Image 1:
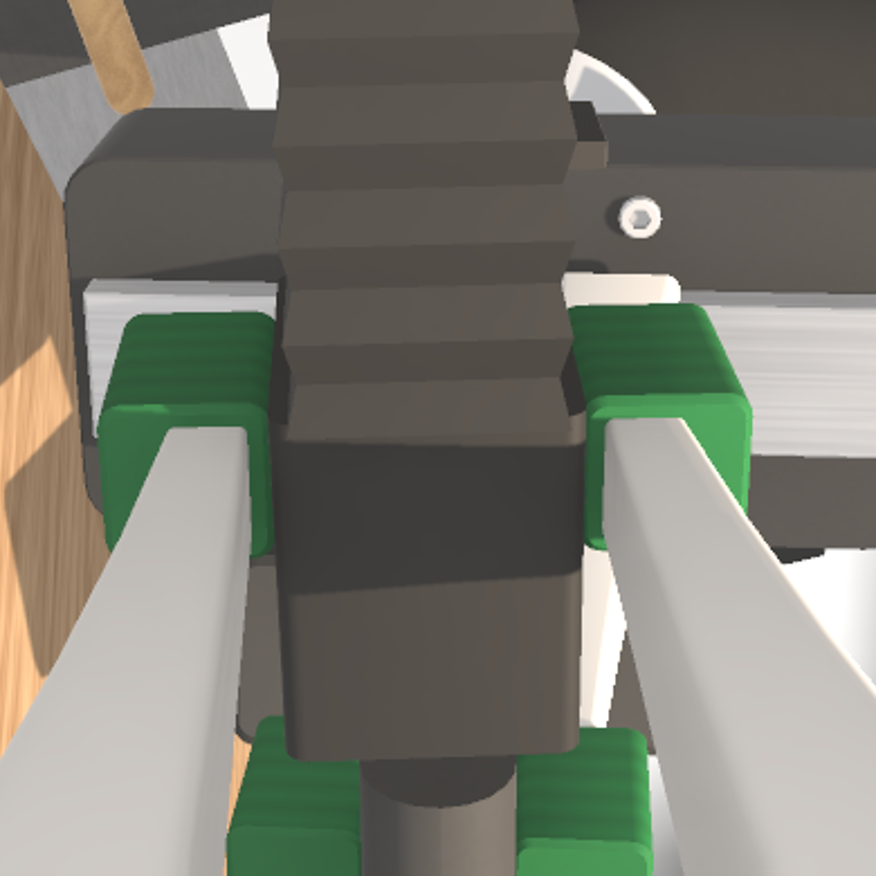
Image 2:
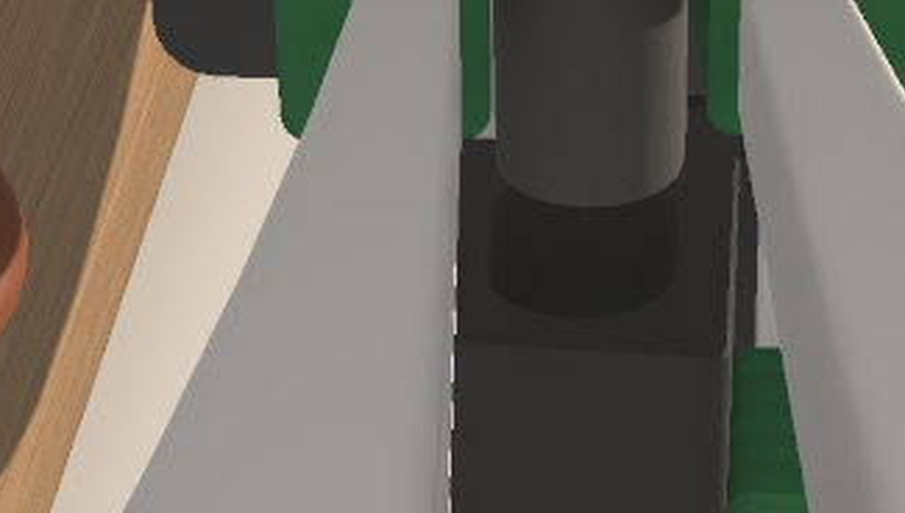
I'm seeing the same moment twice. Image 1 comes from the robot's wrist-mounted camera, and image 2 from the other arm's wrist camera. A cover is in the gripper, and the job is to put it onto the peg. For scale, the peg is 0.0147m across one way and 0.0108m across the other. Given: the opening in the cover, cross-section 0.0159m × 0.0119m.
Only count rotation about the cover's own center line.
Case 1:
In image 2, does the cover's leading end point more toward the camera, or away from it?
Toward
